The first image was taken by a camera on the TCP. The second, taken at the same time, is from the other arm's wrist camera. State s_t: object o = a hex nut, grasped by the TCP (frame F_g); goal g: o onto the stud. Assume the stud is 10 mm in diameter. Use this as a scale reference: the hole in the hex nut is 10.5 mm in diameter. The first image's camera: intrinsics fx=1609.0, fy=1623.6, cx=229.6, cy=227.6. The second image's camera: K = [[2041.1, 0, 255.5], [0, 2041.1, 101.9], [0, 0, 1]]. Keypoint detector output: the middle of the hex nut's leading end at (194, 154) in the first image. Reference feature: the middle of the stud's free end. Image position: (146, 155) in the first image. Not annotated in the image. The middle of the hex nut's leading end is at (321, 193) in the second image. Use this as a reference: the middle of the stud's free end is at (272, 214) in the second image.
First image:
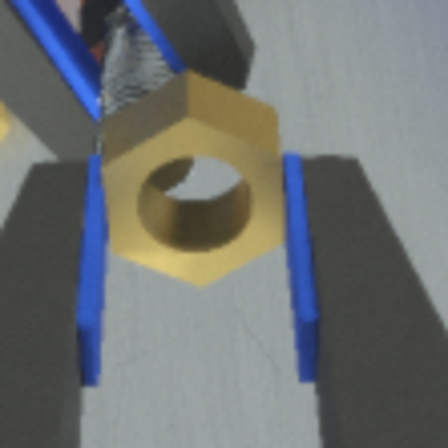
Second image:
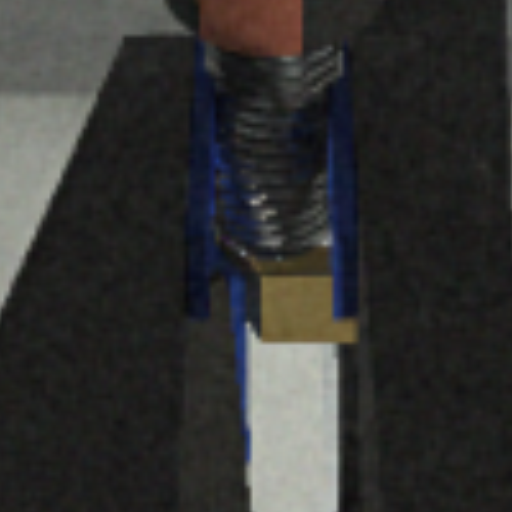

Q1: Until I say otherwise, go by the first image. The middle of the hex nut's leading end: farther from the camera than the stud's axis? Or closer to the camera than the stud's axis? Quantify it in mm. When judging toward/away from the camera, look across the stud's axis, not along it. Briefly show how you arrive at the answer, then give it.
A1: The first image: leading end at (194, 154), stud at (146, 155)
The second image: leading end at (321, 193), stud at (272, 214)
Let g be the gap along the axis, d the offset away from the first image's camera, and s the offset to the right in the first image
s ≈ 4.5 mm
In the first image it looks -0.3 mm out along the axis: 0.54 g + 0.84 d - 0.02 s = -0.3
In the second image it looks -1.7 mm out along the axis: 0.65 g - 0.62 d - 0.43 s = -1.7
Solving: g = 0.1 mm, d = -0.3 mm
Answer: closer, 0.3 mm
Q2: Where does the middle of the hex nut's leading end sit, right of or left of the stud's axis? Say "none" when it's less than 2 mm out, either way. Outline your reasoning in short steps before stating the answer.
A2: Leading end at (194, 154), stud at (146, 155)
Gap along the axis ≈ 0.1 mm
Pushed straight on, it lands at (194, 153)
Its miss has a component of 47.2 px right
Scale that way ≈ 10.58 px/mm
Offset = 47.2 / 10.58 = 4.5 mm
Answer: right
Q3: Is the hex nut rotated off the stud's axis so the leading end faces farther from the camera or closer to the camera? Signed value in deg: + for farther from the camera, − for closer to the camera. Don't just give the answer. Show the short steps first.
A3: If it were straight, the hex nut would be seen about 33° from end-on
It's seen about 33° from end-on
Its rear end leans 33 - 33 = 0°
Answer: 0
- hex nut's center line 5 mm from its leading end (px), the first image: (194, 183)
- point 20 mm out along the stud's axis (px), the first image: (143, 285)
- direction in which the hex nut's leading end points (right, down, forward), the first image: [-0.03, -0.58, 0.82]
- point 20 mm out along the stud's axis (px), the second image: (271, 370)
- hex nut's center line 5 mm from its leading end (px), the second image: (320, 235)
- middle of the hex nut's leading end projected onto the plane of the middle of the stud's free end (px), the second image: (321, 192)
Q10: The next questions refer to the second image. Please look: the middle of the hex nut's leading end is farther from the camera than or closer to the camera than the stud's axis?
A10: farther
